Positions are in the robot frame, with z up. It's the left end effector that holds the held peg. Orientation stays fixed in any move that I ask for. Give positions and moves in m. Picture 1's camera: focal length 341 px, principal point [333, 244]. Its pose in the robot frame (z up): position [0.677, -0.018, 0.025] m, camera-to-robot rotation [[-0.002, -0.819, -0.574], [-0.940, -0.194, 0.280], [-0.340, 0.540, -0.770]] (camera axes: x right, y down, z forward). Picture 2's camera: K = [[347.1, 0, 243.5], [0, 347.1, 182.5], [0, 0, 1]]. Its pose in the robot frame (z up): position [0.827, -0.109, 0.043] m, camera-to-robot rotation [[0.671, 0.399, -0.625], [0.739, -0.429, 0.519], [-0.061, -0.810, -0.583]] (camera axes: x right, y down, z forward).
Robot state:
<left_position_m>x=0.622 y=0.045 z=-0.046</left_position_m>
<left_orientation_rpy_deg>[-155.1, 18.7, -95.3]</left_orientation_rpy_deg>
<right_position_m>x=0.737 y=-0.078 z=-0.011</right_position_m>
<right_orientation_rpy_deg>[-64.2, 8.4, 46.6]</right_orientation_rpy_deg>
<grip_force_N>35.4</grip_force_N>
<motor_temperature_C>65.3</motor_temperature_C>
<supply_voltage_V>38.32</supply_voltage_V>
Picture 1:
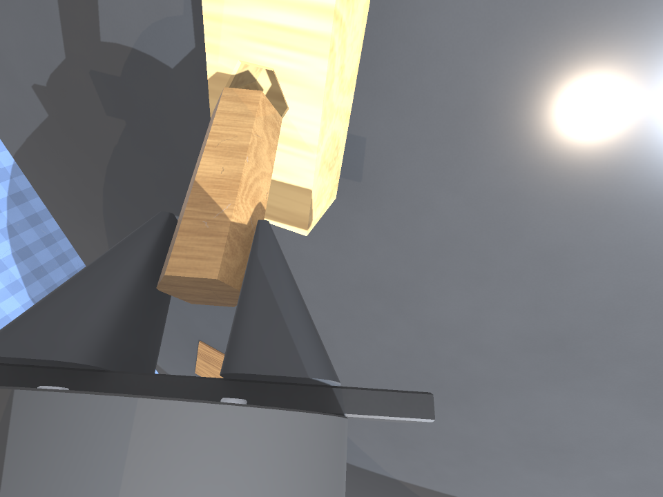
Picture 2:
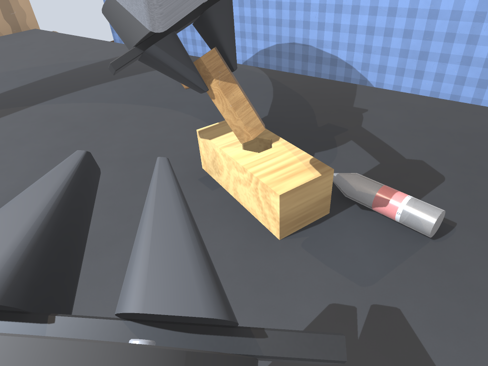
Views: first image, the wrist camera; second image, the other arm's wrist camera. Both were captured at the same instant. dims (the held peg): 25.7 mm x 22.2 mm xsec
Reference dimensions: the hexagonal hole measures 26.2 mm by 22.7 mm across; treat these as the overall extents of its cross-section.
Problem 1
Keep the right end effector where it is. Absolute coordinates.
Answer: x=0.737 y=-0.078 z=-0.011
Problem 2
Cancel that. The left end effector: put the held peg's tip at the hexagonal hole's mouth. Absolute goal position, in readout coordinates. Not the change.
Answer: x=0.626 y=0.046 z=-0.054
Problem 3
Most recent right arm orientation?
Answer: [-64.2, 8.4, 46.6]
